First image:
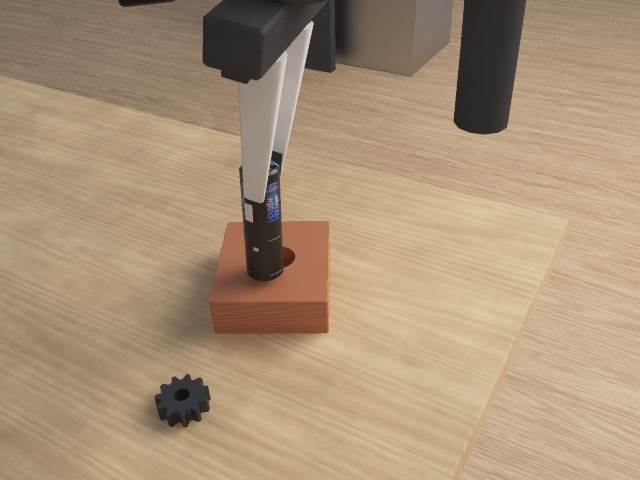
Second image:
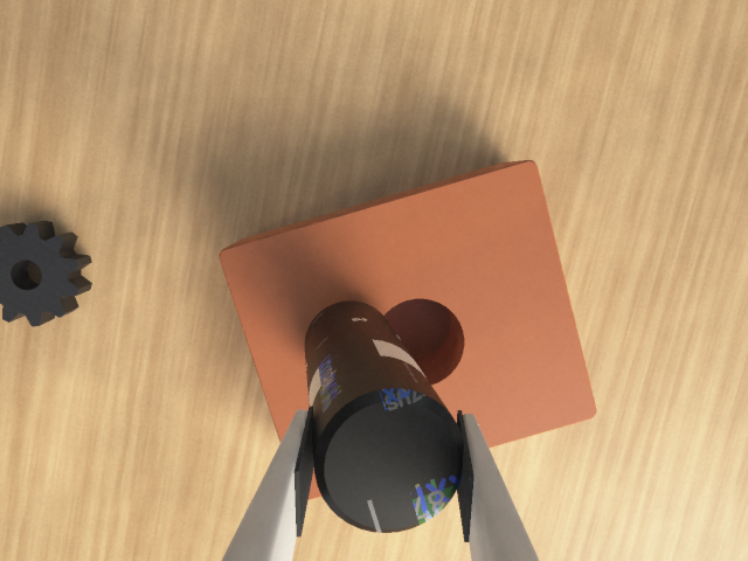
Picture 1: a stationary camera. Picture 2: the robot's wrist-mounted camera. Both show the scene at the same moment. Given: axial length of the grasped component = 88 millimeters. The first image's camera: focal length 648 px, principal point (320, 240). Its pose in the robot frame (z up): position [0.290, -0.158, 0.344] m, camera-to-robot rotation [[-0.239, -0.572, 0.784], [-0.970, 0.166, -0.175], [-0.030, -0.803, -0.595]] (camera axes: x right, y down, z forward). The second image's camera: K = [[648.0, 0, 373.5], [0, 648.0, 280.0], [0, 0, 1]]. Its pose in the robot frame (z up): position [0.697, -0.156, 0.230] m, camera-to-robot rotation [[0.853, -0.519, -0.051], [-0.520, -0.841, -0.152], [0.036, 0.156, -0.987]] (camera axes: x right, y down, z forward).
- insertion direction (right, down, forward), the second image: [-0.04, -0.16, 0.99]
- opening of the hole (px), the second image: (419, 343)
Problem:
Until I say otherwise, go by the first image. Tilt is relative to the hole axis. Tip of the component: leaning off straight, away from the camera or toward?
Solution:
Toward
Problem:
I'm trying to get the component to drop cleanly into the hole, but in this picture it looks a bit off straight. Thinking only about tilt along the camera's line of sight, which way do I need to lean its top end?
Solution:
Toward the camera
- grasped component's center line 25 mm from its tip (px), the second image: (357, 366)
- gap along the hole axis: 2.6 mm
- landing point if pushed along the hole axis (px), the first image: (265, 274)
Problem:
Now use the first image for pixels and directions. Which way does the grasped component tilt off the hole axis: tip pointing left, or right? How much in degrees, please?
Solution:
2° left
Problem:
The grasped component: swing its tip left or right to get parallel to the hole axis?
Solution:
right
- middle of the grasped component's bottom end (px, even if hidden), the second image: (349, 343)
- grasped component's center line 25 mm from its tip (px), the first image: (263, 243)
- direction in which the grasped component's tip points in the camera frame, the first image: [0.00, 0.85, 0.52]
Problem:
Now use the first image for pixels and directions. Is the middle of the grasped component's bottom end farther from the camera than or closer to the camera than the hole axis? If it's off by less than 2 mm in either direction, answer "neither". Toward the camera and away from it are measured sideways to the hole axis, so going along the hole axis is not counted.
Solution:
closer
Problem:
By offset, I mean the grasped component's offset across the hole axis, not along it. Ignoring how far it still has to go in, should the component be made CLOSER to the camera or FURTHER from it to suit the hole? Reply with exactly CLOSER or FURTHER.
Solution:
FURTHER
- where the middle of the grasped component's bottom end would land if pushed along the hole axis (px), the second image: (349, 341)
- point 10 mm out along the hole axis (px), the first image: (276, 247)
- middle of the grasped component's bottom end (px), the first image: (265, 271)
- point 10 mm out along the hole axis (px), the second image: (422, 351)
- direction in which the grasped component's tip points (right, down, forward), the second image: [-0.13, -0.15, 0.98]
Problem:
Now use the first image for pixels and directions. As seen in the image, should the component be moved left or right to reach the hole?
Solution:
Right
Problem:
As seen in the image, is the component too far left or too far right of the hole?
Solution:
Too far left
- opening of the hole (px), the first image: (276, 257)
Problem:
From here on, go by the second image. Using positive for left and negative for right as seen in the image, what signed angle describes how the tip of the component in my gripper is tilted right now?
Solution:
5°
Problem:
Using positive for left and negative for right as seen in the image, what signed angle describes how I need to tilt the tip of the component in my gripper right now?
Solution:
-5°
